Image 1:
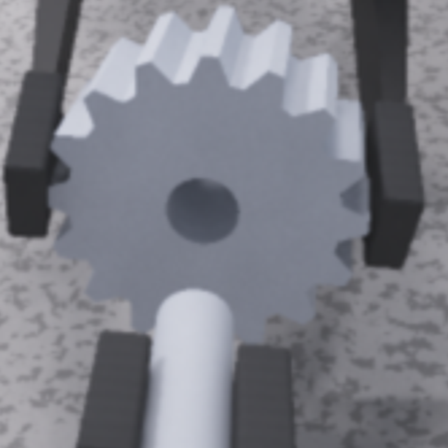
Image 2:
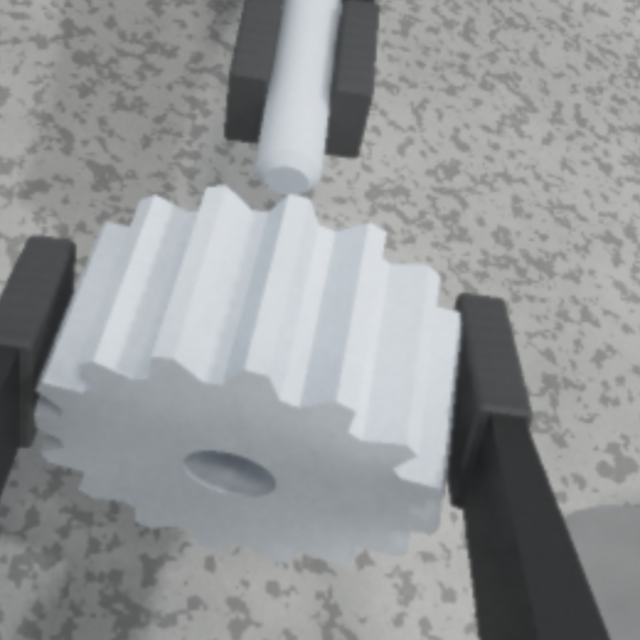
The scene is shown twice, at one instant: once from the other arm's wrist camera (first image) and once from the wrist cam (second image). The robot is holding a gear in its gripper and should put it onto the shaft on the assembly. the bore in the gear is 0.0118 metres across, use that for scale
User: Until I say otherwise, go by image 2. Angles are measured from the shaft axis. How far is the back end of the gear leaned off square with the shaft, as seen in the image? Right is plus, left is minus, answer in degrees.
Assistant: -5°
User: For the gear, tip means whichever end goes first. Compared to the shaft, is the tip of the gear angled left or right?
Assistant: Right.
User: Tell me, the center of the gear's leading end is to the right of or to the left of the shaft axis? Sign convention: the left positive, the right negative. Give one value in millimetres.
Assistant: -0.2
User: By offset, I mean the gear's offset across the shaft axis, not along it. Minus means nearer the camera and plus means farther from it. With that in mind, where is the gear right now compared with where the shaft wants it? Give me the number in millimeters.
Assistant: -2.6 mm
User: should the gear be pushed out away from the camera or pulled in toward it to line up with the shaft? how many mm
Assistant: pushed out away from the camera, 2.6 mm
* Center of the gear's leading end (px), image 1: [202, 211]
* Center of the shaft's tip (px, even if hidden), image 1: [195, 315]
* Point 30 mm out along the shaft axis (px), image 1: [203, 213]
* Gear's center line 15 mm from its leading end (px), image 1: [213, 170]
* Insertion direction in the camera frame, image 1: [-0.06, 0.46, -0.89]
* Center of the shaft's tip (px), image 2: [286, 181]
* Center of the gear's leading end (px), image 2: [269, 311]
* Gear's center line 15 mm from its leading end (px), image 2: [245, 408]
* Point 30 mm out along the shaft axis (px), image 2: [262, 347]
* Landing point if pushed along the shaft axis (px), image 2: [289, 170]
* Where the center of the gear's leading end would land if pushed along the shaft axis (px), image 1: [195, 299]
